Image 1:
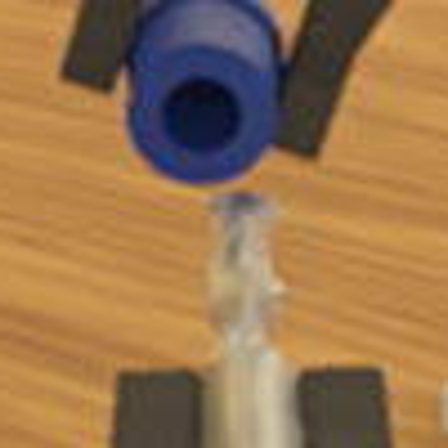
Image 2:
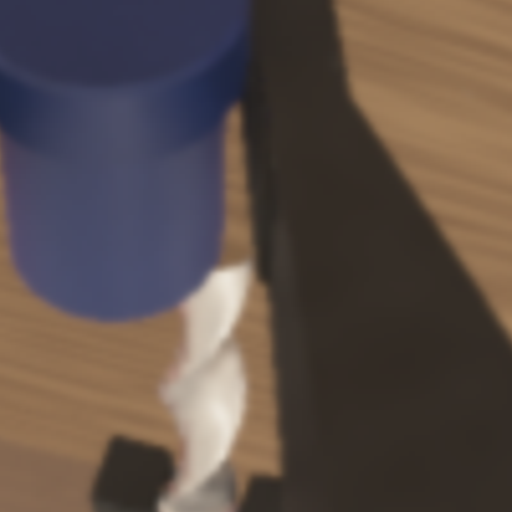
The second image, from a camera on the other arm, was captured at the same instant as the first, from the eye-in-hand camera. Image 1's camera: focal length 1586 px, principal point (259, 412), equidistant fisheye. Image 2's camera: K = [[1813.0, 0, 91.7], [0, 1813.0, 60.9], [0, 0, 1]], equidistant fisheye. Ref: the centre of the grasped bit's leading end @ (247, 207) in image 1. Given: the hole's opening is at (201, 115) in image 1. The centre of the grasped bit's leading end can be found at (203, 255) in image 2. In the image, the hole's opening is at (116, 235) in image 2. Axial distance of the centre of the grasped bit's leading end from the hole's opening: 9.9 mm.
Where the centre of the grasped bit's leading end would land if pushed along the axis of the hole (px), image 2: (204, 183)
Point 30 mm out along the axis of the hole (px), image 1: (194, 212)
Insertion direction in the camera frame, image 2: [-0.04, -0.70, -0.71]
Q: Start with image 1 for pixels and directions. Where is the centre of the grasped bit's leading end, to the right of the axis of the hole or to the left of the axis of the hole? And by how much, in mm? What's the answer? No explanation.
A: 5.6 mm right
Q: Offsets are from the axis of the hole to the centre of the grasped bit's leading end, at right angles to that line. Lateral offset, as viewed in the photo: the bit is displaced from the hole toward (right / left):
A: Right
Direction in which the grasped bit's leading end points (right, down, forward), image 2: [-0.04, -0.70, -0.71]
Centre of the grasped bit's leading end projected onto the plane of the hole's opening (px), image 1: (247, 176)
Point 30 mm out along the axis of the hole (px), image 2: (124, 432)
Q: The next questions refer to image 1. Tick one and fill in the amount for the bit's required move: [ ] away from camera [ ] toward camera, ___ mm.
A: Toward camera, 7.5 mm
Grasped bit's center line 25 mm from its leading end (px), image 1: (249, 302)
